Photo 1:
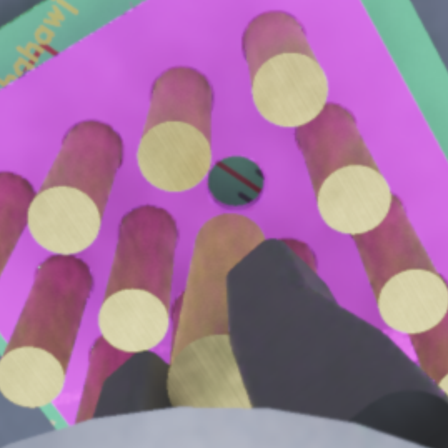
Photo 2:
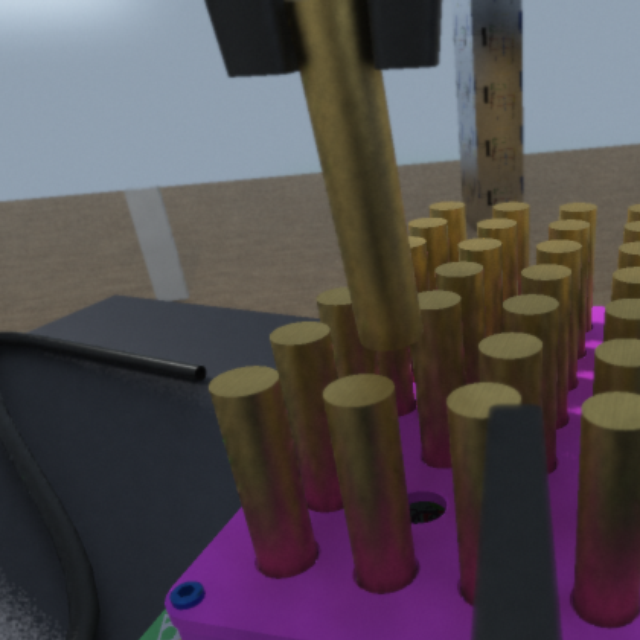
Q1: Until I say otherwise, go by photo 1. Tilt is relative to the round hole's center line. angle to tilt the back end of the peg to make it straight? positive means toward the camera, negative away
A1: -6°
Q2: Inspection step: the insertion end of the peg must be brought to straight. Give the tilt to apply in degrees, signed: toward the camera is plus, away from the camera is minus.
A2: 6°
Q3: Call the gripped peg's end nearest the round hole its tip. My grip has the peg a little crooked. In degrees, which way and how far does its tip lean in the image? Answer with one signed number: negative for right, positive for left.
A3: -2°
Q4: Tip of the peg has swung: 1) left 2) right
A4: 2
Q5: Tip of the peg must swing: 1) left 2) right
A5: 1
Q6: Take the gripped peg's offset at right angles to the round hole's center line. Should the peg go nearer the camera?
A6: No
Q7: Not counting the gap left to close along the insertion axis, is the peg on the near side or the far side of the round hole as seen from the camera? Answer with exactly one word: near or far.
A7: near
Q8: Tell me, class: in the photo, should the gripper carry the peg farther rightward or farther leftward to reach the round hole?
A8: It should carry it farther rightward.
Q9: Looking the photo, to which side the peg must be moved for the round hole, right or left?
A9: Right
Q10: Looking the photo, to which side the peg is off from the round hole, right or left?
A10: Left
